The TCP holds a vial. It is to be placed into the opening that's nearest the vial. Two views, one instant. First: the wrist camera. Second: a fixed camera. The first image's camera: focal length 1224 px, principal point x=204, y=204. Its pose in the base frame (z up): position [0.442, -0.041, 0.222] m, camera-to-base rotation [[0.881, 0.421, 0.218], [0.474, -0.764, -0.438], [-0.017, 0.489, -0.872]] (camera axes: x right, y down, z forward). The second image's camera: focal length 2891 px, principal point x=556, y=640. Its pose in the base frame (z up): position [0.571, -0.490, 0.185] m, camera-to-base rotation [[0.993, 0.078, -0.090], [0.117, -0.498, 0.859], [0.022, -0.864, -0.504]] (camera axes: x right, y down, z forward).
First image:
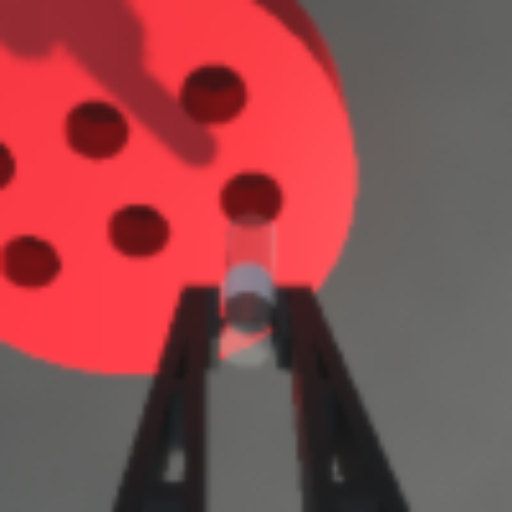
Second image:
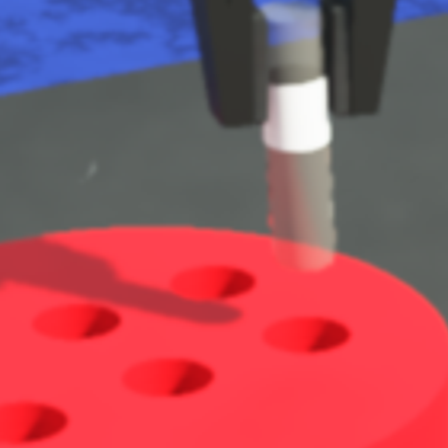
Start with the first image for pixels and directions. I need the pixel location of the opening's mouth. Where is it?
x=251, y=200
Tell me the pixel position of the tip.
x=251, y=231
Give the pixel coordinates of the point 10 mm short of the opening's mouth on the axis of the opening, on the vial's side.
x=252, y=227
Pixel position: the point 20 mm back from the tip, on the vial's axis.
x=248, y=293
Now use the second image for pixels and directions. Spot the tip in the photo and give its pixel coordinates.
x=304, y=260
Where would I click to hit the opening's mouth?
x=306, y=334
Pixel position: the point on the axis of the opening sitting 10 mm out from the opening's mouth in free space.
x=305, y=266
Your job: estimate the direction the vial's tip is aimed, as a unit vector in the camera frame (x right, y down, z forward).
[0.02, 0.86, 0.52]
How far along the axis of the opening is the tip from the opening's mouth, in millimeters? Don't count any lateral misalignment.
11.0 mm
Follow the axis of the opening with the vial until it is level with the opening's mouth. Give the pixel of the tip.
x=306, y=335
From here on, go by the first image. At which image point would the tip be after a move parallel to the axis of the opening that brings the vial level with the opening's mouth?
x=250, y=201
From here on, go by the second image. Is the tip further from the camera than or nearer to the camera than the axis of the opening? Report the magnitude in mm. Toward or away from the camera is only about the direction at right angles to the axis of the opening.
0.4 mm nearer
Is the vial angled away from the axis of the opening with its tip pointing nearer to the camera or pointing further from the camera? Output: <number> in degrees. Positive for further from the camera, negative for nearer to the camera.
+1
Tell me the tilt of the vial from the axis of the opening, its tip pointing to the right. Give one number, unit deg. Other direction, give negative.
+2
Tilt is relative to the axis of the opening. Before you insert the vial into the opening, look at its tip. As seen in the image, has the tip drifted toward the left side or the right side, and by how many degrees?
The right side, 2 degrees
